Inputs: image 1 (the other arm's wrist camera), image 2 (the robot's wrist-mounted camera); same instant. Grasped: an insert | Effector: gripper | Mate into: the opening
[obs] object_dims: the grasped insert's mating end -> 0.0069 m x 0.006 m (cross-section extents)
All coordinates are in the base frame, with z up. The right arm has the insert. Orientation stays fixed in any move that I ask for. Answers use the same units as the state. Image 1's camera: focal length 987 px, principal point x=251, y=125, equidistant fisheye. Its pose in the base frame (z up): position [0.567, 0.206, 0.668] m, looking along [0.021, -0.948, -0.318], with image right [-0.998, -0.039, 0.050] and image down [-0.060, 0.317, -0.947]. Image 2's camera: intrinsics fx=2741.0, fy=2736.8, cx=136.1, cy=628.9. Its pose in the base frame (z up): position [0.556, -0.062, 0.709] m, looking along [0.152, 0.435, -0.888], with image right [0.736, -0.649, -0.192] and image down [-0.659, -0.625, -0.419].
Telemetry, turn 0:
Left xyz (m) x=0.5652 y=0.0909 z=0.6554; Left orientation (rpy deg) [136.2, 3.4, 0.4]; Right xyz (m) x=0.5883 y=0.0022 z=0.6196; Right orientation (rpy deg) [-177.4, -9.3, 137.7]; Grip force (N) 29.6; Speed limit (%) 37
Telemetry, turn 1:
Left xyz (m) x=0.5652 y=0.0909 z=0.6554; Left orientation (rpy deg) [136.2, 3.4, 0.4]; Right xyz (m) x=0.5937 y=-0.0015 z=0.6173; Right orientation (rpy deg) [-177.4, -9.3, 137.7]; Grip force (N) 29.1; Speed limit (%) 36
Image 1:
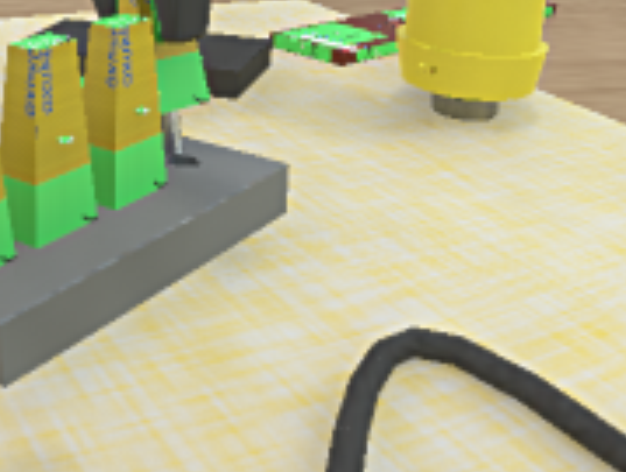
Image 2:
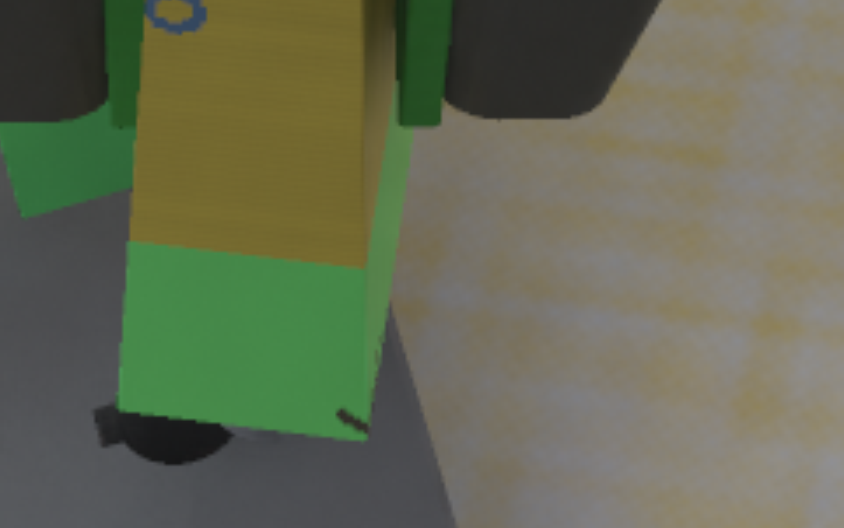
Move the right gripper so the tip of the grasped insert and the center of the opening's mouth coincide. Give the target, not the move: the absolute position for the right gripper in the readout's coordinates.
x=0.5905 y=0.0016 z=0.6167
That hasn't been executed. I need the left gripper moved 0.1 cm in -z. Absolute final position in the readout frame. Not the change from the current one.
x=0.5652 y=0.0909 z=0.6544
